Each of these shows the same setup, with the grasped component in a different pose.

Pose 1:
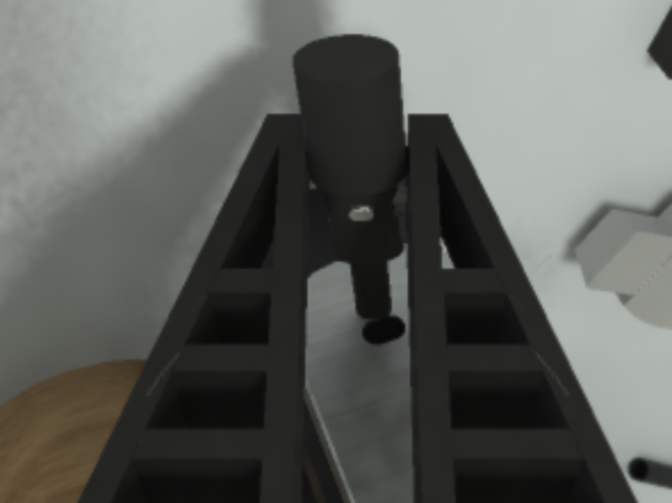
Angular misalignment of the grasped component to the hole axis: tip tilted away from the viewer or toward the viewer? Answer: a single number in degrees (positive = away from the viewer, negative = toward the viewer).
-4
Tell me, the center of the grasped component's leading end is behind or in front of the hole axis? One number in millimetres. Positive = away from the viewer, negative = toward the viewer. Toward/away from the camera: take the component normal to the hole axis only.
2.8
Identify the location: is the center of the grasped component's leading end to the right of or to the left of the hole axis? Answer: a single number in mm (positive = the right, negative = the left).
-1.1
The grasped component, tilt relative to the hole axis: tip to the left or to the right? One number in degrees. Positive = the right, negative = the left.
3
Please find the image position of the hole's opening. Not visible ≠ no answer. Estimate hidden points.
(383, 329)

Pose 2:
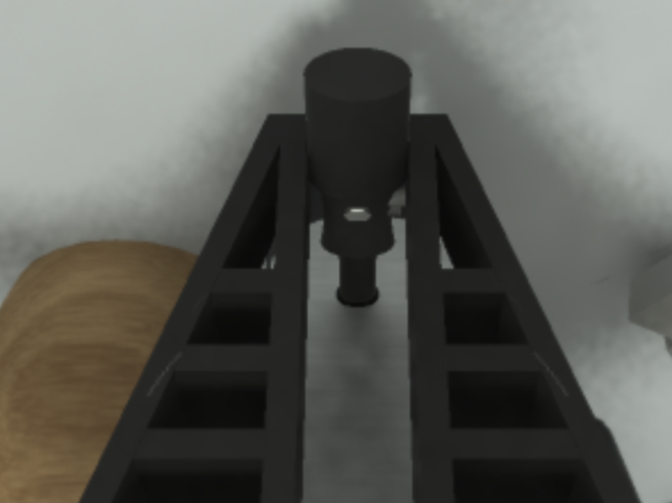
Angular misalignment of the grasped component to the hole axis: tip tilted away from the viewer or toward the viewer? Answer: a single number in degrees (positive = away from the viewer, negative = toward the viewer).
0
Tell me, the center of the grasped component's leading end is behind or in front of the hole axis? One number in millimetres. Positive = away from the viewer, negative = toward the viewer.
0.0
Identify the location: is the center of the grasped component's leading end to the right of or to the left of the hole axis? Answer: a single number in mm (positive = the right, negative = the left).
0.0
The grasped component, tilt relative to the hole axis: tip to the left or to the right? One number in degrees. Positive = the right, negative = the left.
0
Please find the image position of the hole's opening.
(357, 294)

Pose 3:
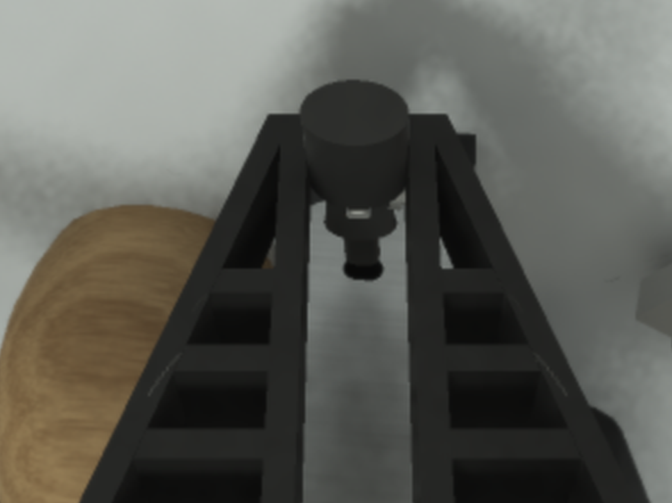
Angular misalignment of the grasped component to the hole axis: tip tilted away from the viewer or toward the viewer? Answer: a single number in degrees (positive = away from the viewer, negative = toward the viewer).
13
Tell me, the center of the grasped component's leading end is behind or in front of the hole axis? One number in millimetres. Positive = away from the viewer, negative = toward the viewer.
-1.6
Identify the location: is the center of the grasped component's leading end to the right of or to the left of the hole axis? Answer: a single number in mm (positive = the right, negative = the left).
-0.1
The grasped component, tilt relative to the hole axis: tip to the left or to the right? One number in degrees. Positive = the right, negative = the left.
1
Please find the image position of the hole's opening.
(363, 268)
